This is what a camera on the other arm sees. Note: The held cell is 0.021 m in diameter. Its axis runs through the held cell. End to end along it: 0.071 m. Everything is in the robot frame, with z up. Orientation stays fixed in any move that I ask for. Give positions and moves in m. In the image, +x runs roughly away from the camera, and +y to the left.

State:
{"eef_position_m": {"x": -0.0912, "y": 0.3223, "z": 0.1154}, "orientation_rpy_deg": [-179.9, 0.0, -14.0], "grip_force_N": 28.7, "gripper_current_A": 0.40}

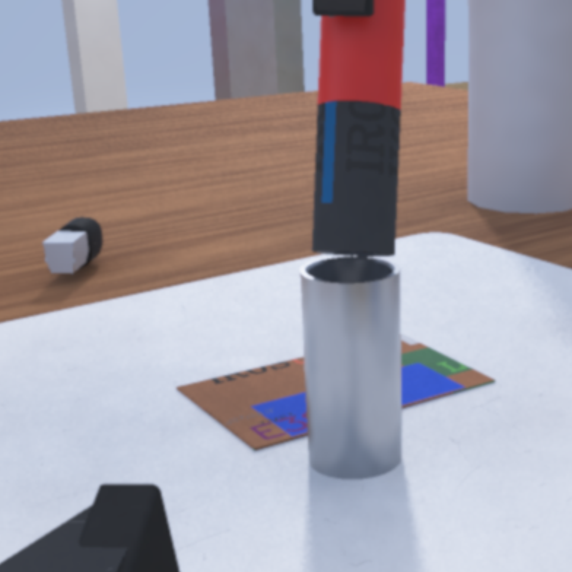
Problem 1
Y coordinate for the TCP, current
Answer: 0.3223 m
